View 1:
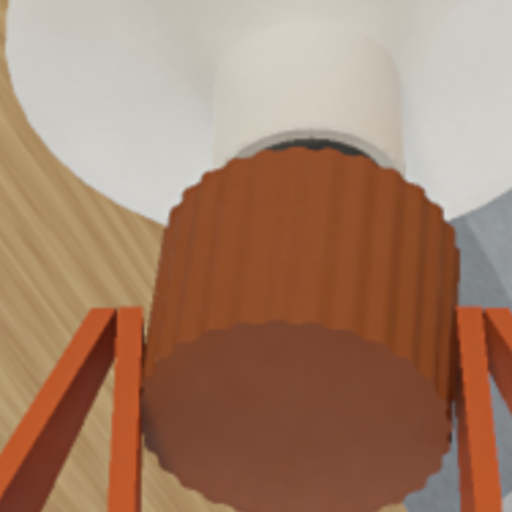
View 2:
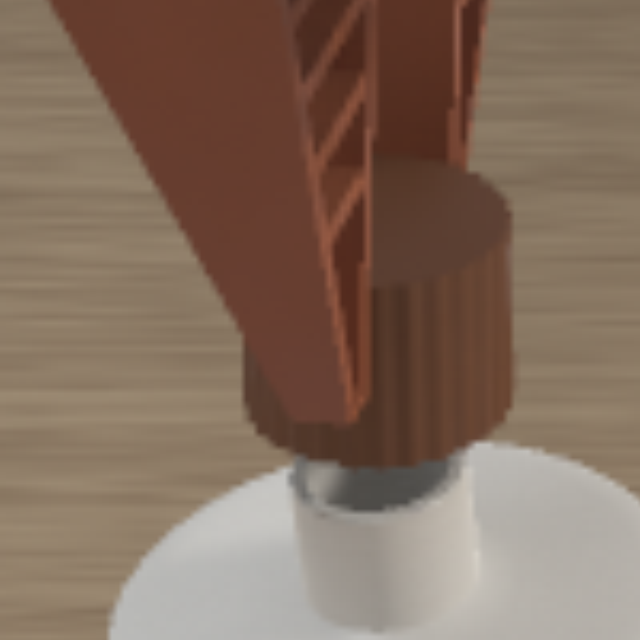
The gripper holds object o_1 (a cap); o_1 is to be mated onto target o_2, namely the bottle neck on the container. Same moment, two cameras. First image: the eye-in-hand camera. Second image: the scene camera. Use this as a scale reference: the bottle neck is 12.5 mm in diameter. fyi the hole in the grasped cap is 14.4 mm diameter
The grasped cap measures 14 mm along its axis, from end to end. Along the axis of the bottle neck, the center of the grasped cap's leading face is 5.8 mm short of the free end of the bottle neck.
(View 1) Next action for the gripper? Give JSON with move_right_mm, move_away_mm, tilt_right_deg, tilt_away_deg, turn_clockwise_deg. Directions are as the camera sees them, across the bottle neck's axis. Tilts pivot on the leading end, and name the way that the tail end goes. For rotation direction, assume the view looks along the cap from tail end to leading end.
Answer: {"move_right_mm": 0.0, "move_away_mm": 0.7, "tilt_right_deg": 5, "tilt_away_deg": 4, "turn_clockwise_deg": 0}
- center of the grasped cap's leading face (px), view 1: [311, 253]
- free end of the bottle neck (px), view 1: [309, 191]
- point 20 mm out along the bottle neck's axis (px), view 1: [315, 446]
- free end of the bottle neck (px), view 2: [377, 467]
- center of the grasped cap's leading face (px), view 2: [379, 398]
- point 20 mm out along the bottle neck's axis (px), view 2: [347, 224]
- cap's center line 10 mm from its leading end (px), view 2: [376, 270]
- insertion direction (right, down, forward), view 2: [0.08, 0.92, 0.38]
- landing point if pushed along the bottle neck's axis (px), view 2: [387, 467]
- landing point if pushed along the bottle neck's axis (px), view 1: [309, 184]
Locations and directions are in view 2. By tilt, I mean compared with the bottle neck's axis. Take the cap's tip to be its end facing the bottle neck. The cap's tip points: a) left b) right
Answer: a
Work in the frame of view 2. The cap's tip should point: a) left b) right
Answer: b
